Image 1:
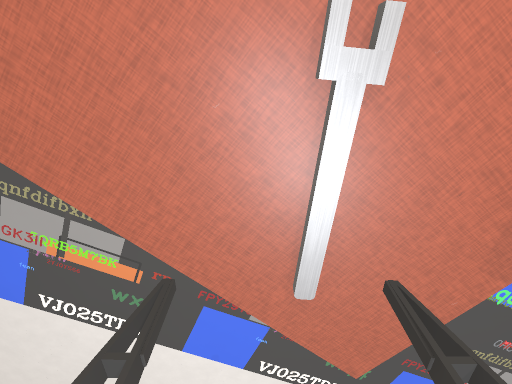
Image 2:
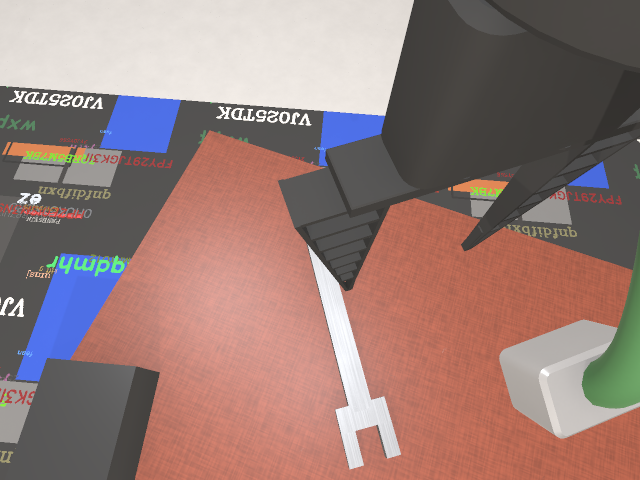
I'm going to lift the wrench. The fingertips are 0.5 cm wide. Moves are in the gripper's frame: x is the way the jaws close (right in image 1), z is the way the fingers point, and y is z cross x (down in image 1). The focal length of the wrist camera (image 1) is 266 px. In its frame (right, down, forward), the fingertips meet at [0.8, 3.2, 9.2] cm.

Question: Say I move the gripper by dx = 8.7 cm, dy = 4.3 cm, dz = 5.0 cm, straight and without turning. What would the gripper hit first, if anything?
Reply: Nothing

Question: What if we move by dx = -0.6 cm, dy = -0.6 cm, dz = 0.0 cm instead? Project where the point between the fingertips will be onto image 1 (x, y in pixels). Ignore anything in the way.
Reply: [260, 270]

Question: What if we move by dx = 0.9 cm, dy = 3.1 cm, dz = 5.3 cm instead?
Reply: [286, 258]
